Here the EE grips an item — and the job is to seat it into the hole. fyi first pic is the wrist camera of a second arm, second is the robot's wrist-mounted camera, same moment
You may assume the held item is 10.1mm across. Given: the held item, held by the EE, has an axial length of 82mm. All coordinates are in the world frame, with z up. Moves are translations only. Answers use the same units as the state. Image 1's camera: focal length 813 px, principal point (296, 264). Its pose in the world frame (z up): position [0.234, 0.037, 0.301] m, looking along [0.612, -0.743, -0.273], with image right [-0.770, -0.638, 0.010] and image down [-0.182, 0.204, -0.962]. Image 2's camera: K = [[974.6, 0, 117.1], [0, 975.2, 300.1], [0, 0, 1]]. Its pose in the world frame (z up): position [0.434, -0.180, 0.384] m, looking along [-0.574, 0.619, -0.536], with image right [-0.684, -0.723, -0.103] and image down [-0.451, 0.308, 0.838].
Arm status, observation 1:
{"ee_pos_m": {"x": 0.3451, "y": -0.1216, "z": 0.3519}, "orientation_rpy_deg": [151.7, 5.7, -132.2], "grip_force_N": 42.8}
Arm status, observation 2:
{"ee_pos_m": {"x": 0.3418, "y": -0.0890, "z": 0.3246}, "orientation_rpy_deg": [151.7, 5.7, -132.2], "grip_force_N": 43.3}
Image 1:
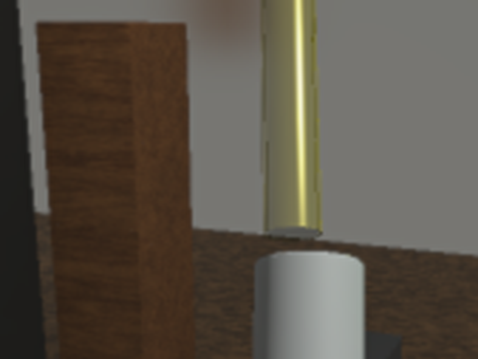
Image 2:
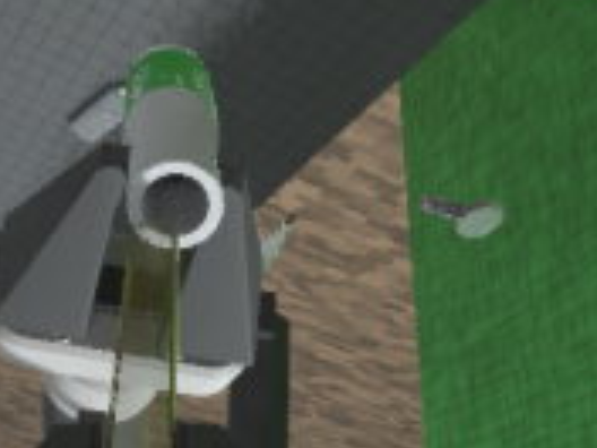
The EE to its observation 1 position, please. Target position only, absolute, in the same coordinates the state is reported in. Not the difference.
{"x": 0.3451, "y": -0.1216, "z": 0.3519}

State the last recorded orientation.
[151.7, 5.7, -132.2]

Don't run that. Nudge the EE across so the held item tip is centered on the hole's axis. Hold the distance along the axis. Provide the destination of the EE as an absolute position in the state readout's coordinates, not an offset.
{"x": 0.3435, "y": -0.0958, "z": 0.3211}

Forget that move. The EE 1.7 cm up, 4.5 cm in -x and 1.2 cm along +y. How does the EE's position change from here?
{"x": -0.0450, "y": 0.0120, "z": 0.0170}
